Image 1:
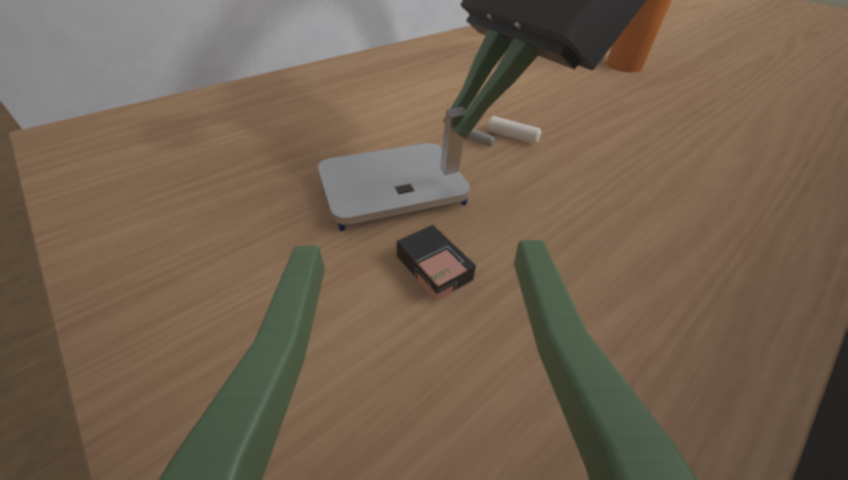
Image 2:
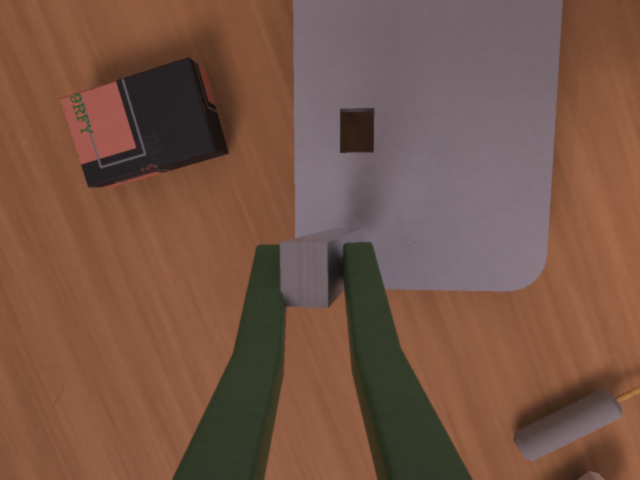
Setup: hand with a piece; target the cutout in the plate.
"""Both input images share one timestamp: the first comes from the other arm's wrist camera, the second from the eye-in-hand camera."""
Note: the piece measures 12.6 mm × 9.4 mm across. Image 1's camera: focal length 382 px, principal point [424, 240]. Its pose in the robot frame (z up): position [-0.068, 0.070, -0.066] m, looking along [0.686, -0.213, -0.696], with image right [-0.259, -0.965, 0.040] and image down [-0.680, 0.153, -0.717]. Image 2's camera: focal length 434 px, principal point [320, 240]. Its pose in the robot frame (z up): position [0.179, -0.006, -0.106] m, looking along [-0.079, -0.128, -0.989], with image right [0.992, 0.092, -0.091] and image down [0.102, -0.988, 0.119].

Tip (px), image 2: [349, 248]
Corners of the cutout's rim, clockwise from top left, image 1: [394, 186], [410, 183], [415, 191], [398, 194]

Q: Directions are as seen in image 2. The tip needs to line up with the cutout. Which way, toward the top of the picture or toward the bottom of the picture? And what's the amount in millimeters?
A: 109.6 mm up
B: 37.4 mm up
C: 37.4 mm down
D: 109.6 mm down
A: B

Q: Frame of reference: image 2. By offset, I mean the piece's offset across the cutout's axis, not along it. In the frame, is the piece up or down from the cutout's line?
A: It's down from the line in the frame.
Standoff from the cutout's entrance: 12.0 mm
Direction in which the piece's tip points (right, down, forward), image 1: [-0.05, 0.61, 0.79]
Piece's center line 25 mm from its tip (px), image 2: [333, 257]
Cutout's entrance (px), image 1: [404, 189]
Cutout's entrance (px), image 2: [357, 130]

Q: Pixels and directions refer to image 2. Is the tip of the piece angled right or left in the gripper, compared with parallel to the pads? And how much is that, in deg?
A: 14 degrees right

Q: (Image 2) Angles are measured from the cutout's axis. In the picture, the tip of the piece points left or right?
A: right

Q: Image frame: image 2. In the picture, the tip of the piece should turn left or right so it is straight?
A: left
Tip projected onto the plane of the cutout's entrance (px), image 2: [350, 243]

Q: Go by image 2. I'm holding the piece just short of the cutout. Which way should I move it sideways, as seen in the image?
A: Right.

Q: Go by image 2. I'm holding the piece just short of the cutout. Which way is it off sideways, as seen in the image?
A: Left.
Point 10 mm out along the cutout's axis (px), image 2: [356, 126]
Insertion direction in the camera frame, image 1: [-0.04, 0.72, 0.70]
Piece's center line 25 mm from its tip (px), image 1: [452, 145]
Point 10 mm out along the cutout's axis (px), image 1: [404, 178]
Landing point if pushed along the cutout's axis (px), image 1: [447, 182]
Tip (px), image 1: [449, 170]

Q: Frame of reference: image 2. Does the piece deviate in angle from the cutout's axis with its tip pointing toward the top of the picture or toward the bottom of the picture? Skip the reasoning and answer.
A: Down

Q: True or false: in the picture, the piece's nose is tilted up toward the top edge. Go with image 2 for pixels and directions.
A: False
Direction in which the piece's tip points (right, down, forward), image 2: [0.23, -0.08, 0.97]

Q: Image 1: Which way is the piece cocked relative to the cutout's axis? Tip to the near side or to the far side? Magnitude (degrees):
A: 8 degrees to the far side
